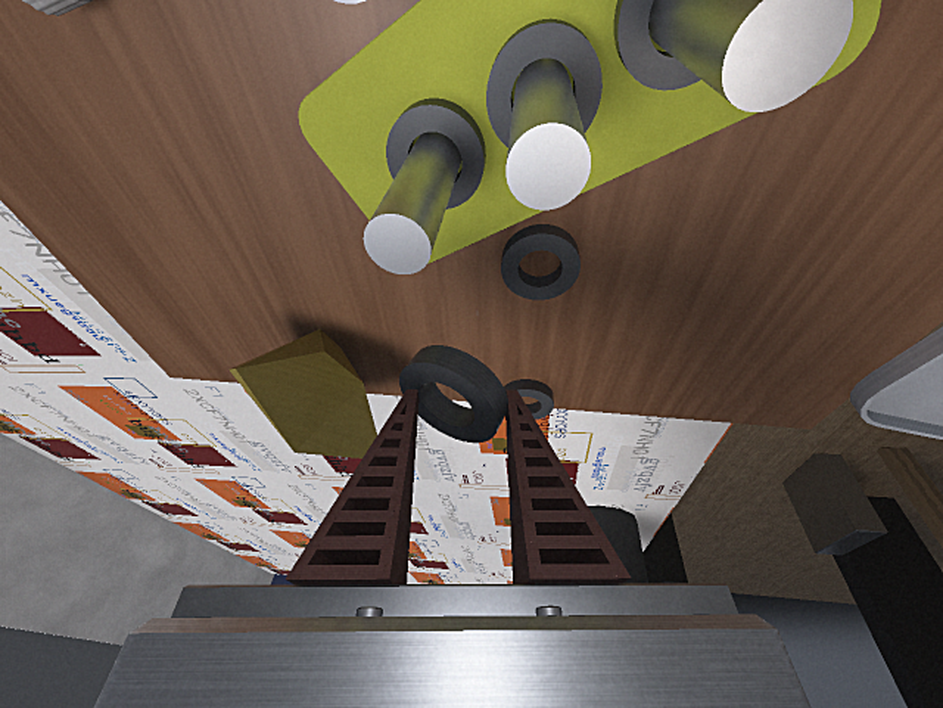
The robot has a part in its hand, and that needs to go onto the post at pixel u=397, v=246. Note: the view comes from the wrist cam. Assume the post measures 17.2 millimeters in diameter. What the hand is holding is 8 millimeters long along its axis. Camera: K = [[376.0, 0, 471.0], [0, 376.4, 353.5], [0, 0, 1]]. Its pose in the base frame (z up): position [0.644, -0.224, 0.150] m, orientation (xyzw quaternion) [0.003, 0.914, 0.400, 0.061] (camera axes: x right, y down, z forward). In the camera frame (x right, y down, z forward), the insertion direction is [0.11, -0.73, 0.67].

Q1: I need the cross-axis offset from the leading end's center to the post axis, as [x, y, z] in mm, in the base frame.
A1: [13.4, -44.9, 0.0]

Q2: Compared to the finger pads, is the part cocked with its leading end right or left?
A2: right

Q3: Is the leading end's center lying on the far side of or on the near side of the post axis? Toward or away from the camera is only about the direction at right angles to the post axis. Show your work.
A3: Leading end at x=459, y=386, post at x=397, y=246
Gap along the axis ≈ 8.8 mm
Pushed straight on, it lands at x=462, y=366
Its miss has a component of 96.3 px to the far side
Scale that way ≈ 2.5 px/mm
Offset = 96.3 / 2.5 = 38.5 mm
Answer: far side

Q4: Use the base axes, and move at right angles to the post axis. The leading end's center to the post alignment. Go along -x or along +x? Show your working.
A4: Move right ≈ -26.7 mm, along [-0.95, 0.31, 0.00]
Move to the far side ≈ -38.5 mm, along [0.31, 0.95, 0.00]
x: -26.7 × -0.95 + -38.5 × 0.31 = 13.4 mm
Answer: +x

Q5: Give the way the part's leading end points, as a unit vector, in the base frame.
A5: [-0.35, 0.05, -0.93]

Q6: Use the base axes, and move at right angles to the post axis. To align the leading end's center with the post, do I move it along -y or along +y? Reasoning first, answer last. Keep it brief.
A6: Move right ≈ -26.7 mm, along [-0.95, 0.31, 0.00]
Move to the far side ≈ -38.5 mm, along [0.31, 0.95, 0.00]
y: -26.7 × 0.31 + -38.5 × 0.95 = -44.9 mm
Answer: -y

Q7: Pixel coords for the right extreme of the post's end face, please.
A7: x=430, y=255

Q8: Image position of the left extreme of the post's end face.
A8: x=363, y=236

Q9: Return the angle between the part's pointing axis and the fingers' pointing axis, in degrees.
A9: 28°

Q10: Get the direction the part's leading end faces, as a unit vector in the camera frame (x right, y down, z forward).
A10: [0.45, -0.63, 0.63]

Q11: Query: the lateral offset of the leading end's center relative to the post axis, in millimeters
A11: 46.9 mm
